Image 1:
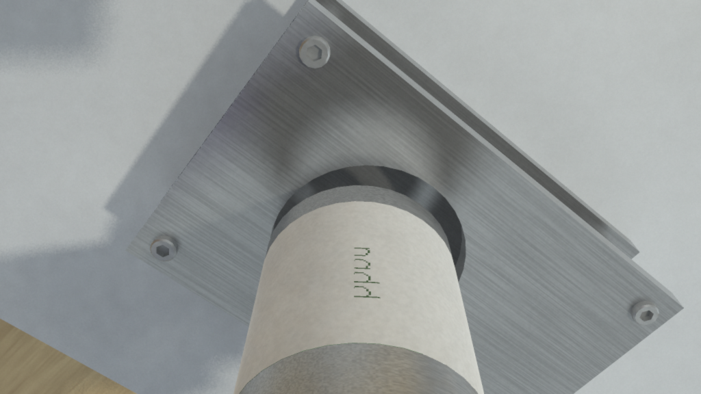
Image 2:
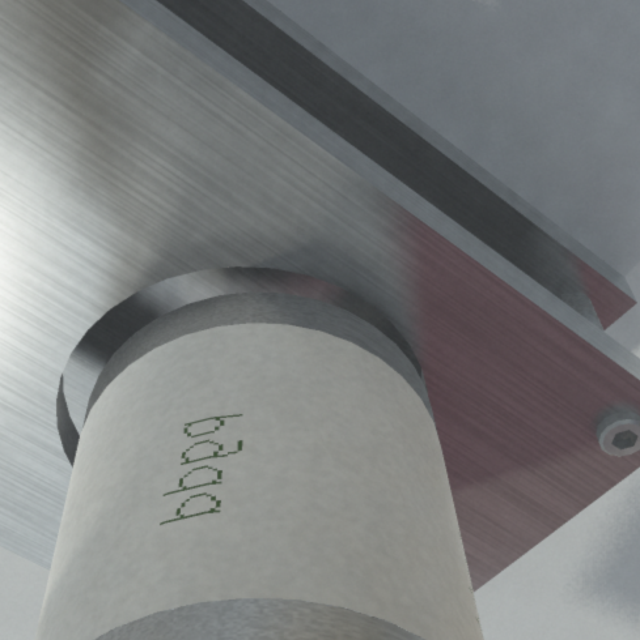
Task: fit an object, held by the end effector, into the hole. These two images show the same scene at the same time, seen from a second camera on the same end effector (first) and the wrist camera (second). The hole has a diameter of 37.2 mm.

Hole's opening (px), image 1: (367, 255)
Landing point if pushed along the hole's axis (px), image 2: (259, 421)

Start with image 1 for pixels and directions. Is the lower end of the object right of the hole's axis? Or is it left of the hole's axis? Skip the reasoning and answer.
Left

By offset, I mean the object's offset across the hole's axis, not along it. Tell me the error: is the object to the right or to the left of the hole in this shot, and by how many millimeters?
To the left, 1.6 millimeters

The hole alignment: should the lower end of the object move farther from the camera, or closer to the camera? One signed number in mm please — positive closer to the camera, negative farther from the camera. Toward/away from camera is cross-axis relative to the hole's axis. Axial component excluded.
0.1
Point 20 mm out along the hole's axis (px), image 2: (243, 575)
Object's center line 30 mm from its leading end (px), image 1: (358, 382)
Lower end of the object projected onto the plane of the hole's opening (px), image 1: (358, 255)
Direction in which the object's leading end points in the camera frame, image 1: [0.00, -0.50, 0.86]

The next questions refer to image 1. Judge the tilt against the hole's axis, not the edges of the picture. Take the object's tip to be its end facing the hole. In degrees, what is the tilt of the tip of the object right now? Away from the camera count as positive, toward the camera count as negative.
-4°

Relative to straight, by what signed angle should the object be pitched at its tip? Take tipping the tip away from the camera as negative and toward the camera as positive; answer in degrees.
-4°
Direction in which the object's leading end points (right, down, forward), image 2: [0.00, -0.50, 0.86]
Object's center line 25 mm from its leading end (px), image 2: (259, 619)

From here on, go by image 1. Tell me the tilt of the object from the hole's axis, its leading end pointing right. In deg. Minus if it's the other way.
-1

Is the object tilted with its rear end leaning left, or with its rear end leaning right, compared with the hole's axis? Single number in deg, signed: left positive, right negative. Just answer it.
-1
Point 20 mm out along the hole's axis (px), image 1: (367, 321)
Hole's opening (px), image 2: (242, 421)
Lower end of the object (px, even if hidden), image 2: (259, 430)
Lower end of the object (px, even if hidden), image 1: (358, 259)
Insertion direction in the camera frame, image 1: [0.02, -0.44, 0.90]
